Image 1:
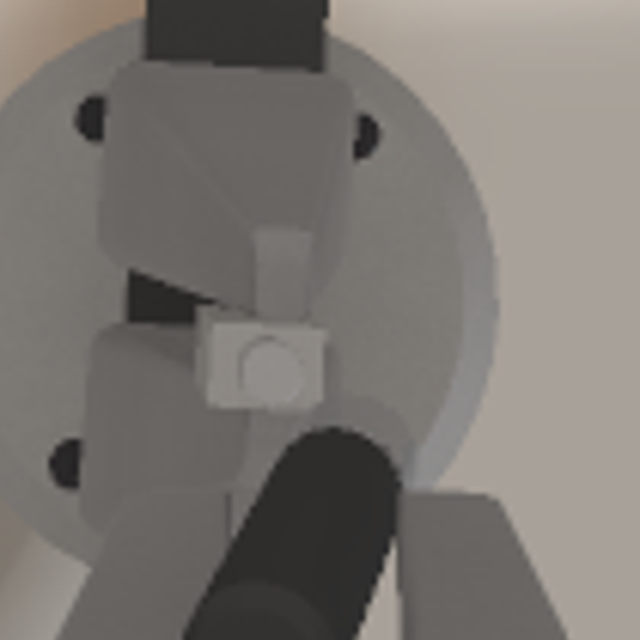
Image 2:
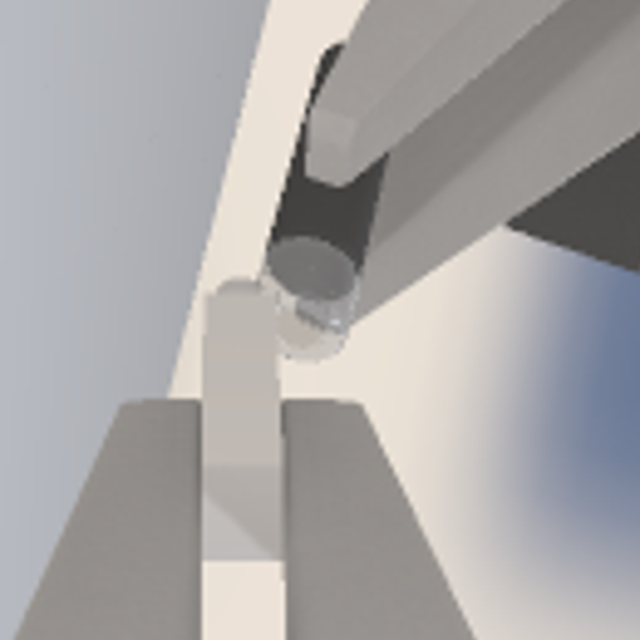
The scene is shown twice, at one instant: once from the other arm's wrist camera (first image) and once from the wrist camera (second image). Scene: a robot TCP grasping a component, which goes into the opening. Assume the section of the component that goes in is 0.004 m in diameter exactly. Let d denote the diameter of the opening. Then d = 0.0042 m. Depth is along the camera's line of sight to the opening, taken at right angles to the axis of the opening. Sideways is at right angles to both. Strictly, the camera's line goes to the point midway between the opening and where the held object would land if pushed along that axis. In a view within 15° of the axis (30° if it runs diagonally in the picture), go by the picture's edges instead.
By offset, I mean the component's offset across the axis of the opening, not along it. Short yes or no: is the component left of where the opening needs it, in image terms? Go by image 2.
Yes
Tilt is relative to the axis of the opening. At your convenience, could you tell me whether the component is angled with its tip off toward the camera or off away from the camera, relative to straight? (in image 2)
Away
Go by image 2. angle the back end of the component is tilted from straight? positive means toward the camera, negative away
+16.4°
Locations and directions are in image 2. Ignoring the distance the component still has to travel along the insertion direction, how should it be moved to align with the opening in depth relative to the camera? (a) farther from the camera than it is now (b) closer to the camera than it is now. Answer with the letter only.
a
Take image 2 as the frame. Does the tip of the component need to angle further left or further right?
Further right
